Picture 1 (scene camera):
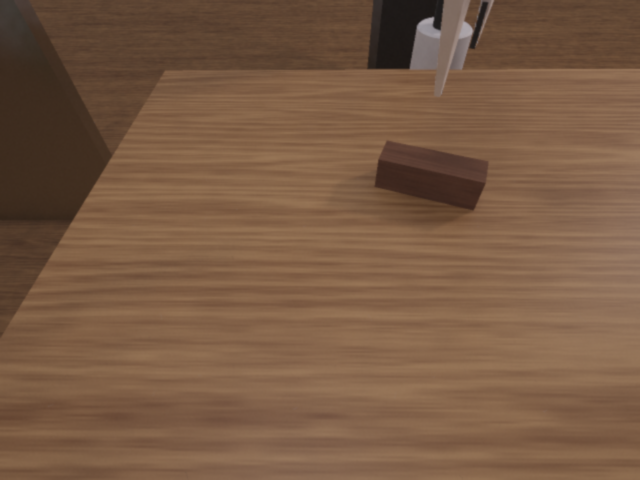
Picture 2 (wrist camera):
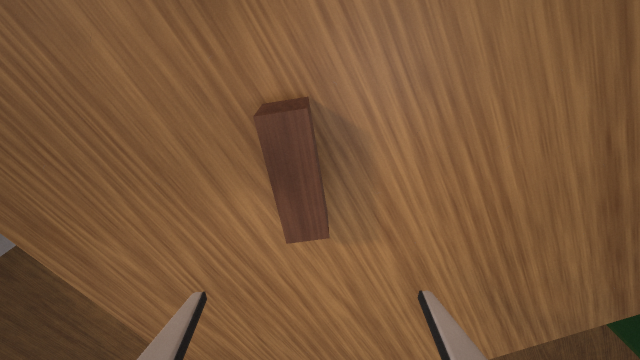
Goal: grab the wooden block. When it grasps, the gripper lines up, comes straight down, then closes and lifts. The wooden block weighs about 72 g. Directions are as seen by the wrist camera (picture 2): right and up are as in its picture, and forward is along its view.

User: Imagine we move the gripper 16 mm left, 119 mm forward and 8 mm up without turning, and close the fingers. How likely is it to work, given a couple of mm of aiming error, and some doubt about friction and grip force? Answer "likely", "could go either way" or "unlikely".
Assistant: could go either way

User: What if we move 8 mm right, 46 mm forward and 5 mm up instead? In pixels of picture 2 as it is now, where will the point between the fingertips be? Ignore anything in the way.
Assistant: (329, 251)

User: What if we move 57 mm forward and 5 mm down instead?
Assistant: (315, 264)

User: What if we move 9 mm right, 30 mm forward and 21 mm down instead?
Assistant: (332, 311)

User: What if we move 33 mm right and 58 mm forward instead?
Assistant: (370, 255)

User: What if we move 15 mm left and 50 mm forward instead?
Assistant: (288, 259)

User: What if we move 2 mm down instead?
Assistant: (313, 299)

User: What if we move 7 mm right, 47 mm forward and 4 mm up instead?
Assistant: (326, 253)
